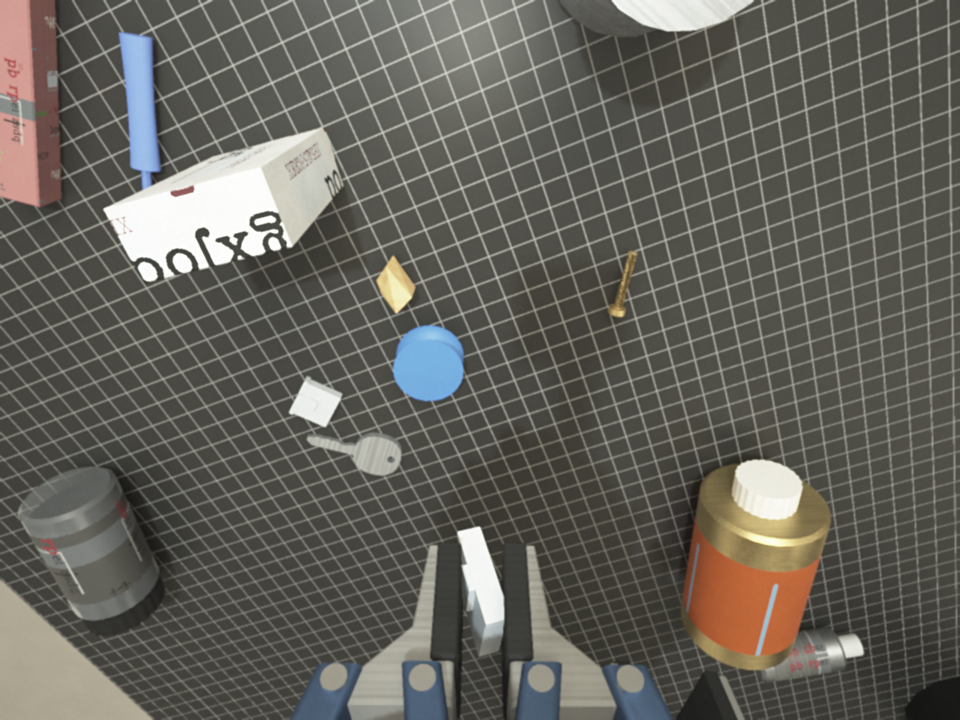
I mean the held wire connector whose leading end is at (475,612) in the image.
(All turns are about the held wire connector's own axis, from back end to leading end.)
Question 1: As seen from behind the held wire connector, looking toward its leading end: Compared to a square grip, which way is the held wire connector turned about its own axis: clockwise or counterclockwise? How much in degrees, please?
Counterclockwise, 17°

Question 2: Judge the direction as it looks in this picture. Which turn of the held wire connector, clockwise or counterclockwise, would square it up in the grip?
Clockwise

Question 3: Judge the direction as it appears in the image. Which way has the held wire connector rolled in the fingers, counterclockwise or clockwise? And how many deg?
Counterclockwise, 17°
